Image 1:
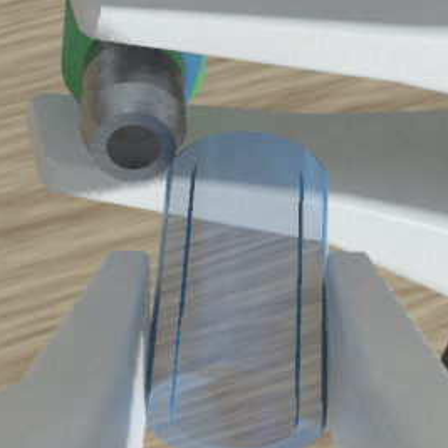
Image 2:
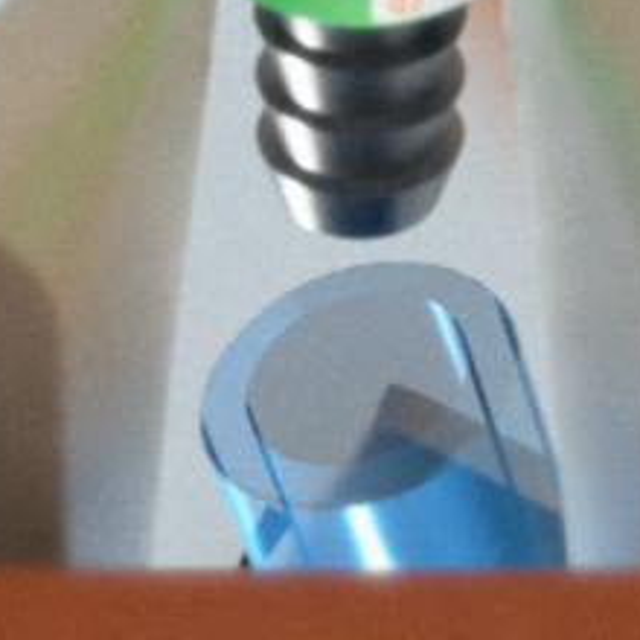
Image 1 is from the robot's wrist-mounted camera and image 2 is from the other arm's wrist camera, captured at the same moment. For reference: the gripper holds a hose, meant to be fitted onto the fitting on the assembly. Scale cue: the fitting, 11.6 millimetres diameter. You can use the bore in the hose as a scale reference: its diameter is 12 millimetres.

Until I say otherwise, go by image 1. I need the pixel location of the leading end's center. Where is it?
(247, 182)
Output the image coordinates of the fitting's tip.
(133, 147)
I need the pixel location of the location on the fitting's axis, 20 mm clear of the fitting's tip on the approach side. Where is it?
(133, 267)
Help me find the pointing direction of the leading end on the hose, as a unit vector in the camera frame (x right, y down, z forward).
[0.05, -0.74, 0.67]
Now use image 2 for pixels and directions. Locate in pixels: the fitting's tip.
(360, 187)
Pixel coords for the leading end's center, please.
(356, 375)
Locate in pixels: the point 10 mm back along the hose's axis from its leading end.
(405, 510)
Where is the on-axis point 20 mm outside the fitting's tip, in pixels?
(360, 457)
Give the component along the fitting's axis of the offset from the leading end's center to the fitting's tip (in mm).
2.4
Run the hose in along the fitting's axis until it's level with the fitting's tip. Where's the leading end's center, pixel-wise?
(356, 340)
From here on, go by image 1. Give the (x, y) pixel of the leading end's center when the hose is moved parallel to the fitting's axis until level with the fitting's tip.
(245, 169)
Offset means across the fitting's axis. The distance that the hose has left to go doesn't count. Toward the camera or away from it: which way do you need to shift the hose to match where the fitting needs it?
Toward
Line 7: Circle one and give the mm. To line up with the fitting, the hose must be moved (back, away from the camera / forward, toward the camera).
Forward, toward the camera, 3.8 mm
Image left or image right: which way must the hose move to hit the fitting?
Image left
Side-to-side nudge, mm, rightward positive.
-11.9 mm
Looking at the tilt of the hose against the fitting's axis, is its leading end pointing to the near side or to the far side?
near side
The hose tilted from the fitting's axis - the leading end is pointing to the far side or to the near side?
near side
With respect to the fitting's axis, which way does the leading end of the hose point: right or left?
right
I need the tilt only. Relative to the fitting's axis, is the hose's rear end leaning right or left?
left
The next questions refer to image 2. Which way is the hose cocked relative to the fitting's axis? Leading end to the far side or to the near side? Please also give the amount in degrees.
2° to the near side
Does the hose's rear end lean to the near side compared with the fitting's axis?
no
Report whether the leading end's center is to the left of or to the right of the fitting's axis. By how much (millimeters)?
0.2 mm left
